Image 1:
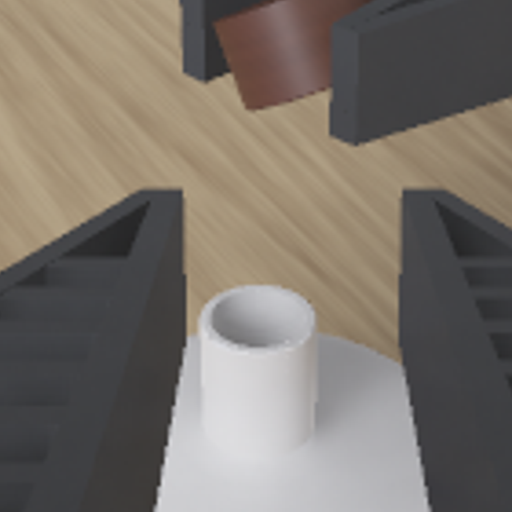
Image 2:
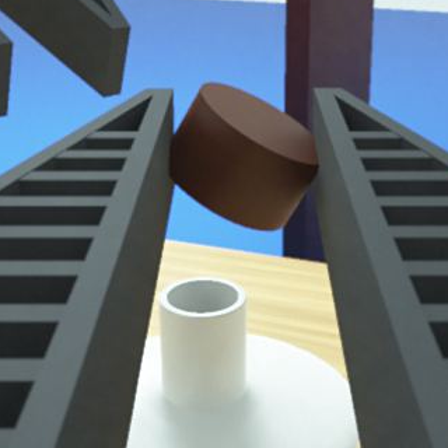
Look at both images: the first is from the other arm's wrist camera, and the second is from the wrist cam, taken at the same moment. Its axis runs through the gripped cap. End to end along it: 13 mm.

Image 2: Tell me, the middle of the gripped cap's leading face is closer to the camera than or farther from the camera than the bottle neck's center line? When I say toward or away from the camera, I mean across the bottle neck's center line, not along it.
Closer
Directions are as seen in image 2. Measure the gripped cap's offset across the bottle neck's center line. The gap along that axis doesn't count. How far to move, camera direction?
18 mm away from the camera.
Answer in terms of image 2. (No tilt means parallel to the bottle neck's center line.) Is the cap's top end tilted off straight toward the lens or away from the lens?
Toward the lens, 4 degrees.
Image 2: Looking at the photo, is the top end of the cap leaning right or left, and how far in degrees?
Right, 29°
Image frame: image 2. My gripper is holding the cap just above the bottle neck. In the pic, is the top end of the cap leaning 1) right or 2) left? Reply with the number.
1
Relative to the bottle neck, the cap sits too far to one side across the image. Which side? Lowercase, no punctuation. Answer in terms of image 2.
right
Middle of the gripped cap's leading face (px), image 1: [320, 83]
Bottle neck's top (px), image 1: [258, 317]
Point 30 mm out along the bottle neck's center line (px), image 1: [256, 129]
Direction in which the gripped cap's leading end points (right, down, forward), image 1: [0.34, 0.91, 0.22]
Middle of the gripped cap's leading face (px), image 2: [223, 189]
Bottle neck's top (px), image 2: [202, 295]
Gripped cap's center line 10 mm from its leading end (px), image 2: [255, 137]
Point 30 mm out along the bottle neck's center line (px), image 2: [200, 141]
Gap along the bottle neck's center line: 28 mm
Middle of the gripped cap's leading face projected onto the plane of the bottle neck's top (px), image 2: [224, 346]
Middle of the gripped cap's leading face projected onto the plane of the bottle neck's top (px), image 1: [317, 251]
